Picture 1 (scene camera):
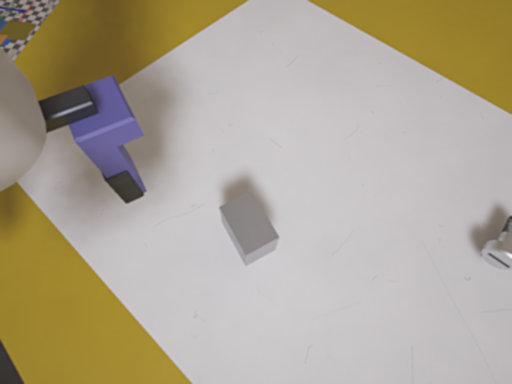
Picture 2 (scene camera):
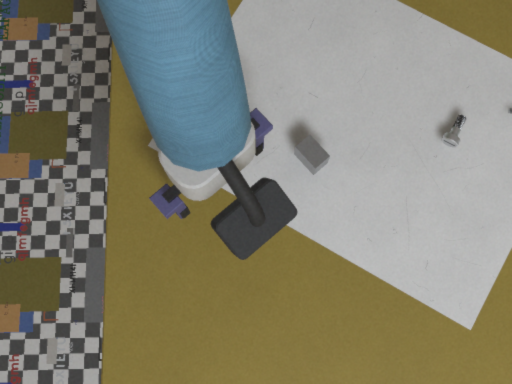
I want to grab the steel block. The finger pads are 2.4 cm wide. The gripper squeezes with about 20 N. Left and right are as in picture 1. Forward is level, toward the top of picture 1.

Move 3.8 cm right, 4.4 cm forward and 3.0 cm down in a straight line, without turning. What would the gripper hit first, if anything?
Nothing
